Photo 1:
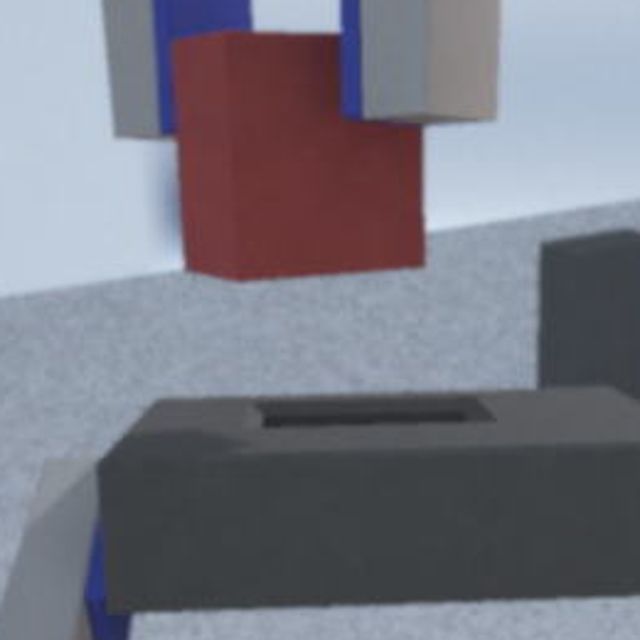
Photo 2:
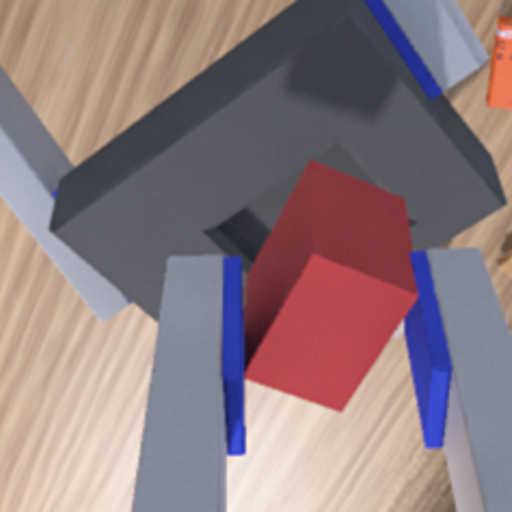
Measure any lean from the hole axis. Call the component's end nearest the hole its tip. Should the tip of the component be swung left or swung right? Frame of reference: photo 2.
It should be swung left.
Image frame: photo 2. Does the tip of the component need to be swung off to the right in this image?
No.
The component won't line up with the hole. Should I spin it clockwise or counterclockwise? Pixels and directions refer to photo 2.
Spin it 27° clockwise.
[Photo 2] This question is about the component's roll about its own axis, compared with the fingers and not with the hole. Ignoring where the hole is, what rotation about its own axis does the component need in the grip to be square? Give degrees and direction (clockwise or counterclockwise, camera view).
26° counterclockwise
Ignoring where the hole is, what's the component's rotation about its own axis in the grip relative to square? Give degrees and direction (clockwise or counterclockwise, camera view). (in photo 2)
26° clockwise
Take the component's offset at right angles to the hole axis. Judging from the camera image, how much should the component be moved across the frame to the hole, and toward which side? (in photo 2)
2 mm toward the left
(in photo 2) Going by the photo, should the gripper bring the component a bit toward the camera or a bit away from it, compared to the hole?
A bit away from the camera, 10 mm.
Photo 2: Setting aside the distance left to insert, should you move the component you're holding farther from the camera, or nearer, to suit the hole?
Farther
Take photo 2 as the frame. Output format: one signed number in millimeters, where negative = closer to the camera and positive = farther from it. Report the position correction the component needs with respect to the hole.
10
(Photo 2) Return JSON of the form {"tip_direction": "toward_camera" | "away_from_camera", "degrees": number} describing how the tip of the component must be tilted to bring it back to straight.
{"tip_direction": "toward_camera", "degrees": 3}
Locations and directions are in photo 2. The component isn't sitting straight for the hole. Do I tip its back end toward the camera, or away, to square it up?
Away
